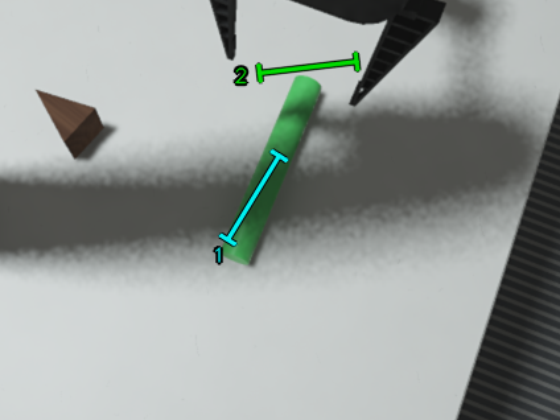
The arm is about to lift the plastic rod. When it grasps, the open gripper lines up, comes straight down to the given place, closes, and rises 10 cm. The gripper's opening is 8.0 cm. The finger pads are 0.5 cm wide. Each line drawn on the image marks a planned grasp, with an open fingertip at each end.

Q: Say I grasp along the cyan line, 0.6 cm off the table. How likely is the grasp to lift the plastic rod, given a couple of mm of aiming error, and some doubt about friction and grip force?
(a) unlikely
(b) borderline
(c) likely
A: a
